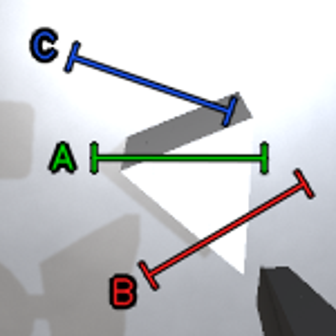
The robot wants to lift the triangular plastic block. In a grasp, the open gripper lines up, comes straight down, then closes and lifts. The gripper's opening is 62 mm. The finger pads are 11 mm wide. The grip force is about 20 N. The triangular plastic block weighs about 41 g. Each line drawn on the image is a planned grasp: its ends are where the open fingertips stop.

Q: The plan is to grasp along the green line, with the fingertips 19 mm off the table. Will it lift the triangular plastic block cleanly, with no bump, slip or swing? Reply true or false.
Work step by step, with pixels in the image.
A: Open fingertips: [94, 157] and [264, 158]
Way in: clear.
The fingers overlap it by 15 mm from their tips.
Width at the pads: 43 mm
Once gripped, the pads press on it head-on.
Weight: about 41 g
Center of mass: [203, 172], 11 mm horizontally from the middle of where it's gripped
The pads can hold that.
Answer: true
